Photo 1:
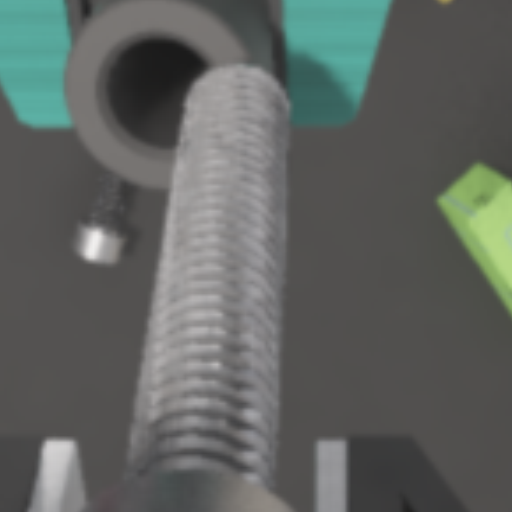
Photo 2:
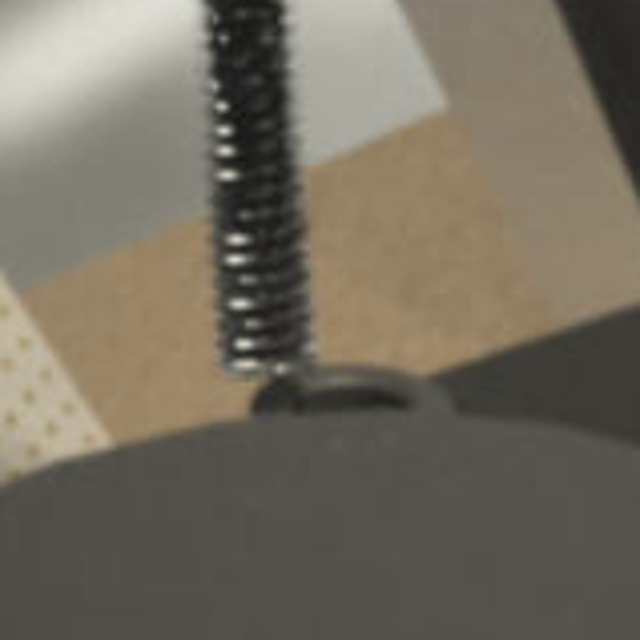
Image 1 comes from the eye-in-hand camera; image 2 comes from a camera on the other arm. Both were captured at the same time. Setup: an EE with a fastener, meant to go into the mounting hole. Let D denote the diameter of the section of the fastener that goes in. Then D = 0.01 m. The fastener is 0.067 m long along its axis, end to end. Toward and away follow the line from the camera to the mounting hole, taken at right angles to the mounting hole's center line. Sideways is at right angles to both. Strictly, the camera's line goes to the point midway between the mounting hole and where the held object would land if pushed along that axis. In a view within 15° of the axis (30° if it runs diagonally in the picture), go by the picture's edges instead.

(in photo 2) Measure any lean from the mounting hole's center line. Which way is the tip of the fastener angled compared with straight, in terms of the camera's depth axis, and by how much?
Toward the camera, 8°

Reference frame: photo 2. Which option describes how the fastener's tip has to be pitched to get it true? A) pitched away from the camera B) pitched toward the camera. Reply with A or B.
A

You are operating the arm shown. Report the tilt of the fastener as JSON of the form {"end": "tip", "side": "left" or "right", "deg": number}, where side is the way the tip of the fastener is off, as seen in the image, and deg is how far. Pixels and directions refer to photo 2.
{"end": "tip", "side": "right", "deg": 3}

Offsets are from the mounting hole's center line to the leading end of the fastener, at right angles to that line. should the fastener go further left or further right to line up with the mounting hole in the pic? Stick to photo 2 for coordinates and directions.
further right
